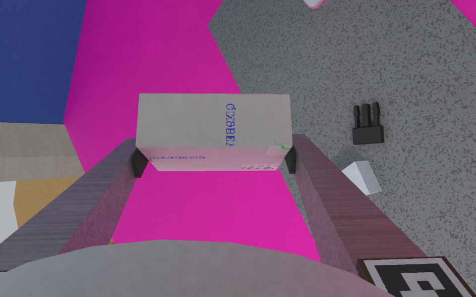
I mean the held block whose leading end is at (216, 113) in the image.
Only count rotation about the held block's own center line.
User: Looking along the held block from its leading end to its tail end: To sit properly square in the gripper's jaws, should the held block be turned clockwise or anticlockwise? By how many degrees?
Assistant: 1.7° clockwise
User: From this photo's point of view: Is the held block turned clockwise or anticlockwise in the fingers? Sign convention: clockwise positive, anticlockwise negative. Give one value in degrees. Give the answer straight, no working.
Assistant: 1.7
